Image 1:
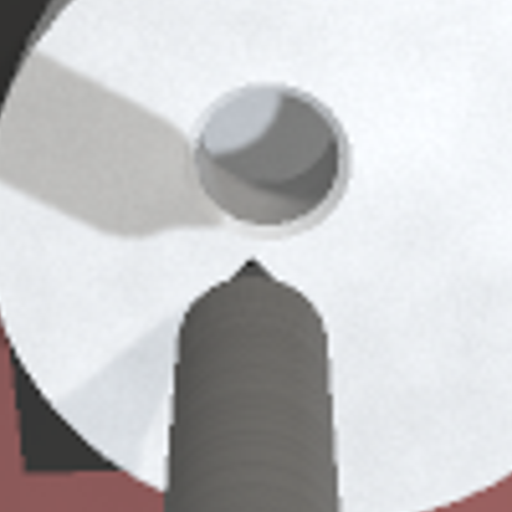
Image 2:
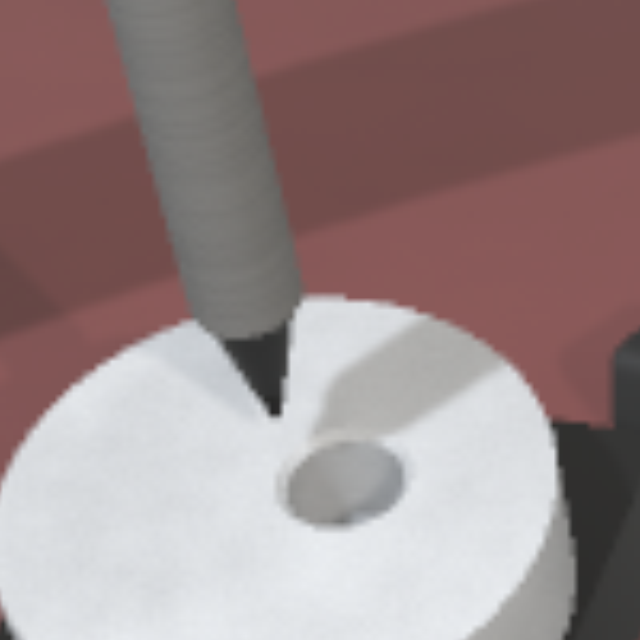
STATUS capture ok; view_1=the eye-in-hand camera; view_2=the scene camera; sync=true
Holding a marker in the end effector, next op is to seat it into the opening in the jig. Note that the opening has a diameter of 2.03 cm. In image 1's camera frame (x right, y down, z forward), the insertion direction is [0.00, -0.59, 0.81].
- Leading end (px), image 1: (252,265)
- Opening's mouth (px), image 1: (267,163)
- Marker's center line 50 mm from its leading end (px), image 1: (252,425)
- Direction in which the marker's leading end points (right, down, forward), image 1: [0.00, -0.59, 0.81]
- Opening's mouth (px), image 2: (343,477)
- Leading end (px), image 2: (276,414)
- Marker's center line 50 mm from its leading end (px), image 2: (220,195)
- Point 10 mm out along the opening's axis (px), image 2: (333,436)
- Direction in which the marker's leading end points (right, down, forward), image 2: [0.21, 0.65, 0.73]
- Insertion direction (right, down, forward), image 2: [0.21, 0.65, 0.73]
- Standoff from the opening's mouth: 10 mm
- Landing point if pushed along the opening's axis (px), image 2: (286,456)
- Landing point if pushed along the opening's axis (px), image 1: (252,238)
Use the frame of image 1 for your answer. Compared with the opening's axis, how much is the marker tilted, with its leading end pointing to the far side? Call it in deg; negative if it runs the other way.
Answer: 0
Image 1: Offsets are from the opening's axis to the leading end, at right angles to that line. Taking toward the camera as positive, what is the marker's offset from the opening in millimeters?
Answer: -12 mm
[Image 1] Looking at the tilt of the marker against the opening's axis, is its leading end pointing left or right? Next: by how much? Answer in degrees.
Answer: 0°
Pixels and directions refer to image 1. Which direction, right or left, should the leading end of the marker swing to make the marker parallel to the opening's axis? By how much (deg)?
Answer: 0°
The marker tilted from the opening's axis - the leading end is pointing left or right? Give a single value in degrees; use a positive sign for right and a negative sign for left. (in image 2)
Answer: 0
